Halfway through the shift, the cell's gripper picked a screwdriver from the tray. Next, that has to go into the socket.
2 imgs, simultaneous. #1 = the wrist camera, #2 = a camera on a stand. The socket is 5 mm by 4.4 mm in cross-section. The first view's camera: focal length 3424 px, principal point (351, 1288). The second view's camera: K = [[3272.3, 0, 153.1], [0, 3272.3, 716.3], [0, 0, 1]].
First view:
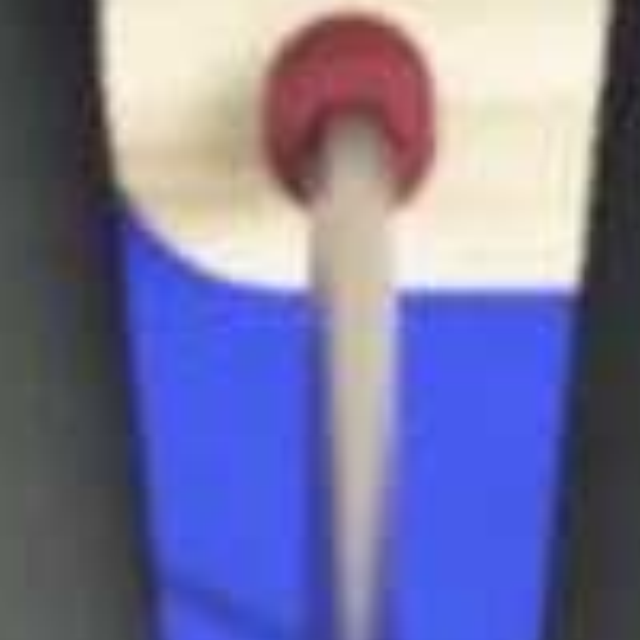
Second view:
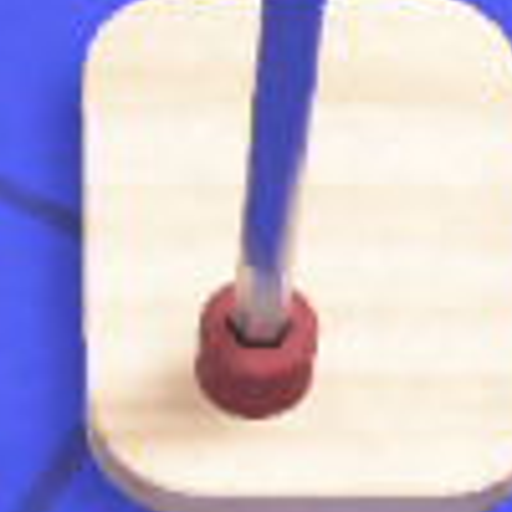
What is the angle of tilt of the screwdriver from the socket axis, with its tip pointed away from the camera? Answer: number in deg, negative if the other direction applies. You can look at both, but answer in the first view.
0
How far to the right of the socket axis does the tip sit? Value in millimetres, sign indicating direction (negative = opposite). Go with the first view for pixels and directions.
0.0
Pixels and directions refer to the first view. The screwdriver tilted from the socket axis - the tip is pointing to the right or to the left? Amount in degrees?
0°
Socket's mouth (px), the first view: (350, 145)
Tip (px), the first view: (351, 145)
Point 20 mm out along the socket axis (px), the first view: (351, 321)
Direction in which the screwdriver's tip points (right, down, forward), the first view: [0.00, -0.69, 0.73]
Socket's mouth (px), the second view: (259, 324)
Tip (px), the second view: (259, 322)
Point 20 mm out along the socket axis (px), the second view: (275, 171)
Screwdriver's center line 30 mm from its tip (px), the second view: (284, 83)
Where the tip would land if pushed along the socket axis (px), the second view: (259, 323)
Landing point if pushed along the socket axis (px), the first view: (351, 144)
